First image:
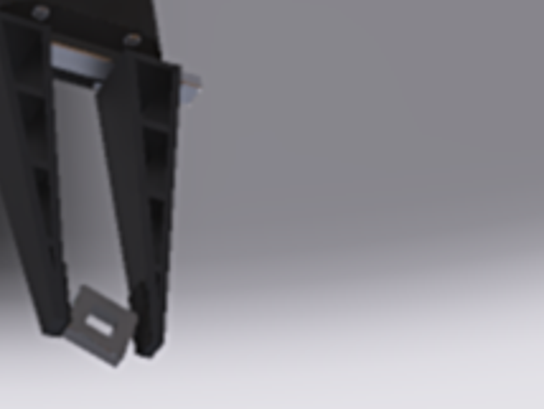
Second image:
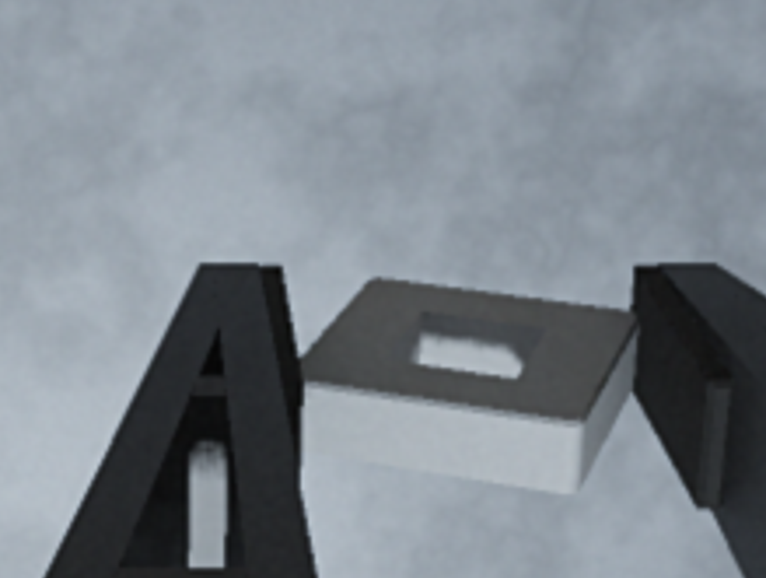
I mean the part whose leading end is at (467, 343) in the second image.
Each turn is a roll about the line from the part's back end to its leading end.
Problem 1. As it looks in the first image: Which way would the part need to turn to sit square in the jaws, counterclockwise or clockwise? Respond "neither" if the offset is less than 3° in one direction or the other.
counterclockwise
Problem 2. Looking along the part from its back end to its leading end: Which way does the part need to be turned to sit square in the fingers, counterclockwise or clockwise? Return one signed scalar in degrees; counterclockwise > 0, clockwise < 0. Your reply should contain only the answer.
-22.8
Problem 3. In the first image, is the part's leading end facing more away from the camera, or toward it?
toward
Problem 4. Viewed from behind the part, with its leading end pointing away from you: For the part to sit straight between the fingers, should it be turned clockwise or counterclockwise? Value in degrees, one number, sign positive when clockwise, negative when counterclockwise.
22.8
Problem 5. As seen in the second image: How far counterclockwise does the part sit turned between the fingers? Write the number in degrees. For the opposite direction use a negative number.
-22.8
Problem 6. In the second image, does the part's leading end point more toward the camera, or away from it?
toward
